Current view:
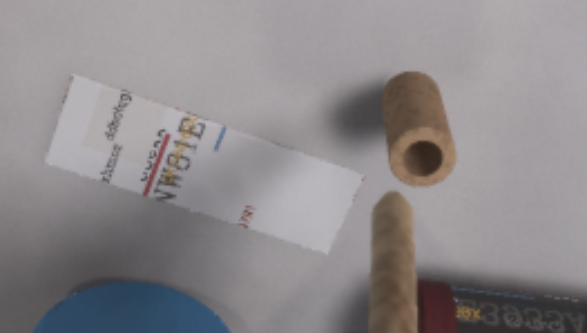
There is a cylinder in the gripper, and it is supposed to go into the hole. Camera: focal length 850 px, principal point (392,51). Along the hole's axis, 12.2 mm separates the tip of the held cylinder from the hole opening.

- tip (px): (392,198)
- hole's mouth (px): (422,158)
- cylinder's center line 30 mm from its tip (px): (392,312)
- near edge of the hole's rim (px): (420,140)
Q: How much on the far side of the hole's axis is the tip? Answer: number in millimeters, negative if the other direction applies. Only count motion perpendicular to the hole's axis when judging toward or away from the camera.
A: 0
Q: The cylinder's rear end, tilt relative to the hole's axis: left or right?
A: left
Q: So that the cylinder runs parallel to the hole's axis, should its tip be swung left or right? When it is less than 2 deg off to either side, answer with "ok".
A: left
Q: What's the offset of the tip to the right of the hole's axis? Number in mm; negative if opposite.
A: -7
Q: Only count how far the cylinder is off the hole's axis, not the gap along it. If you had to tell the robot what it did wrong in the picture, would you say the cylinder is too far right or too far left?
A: I'd say it's too far left.
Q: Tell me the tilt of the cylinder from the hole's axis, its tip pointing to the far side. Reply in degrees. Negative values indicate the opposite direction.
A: -4
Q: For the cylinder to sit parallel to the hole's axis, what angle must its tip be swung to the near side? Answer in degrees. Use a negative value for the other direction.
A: -4
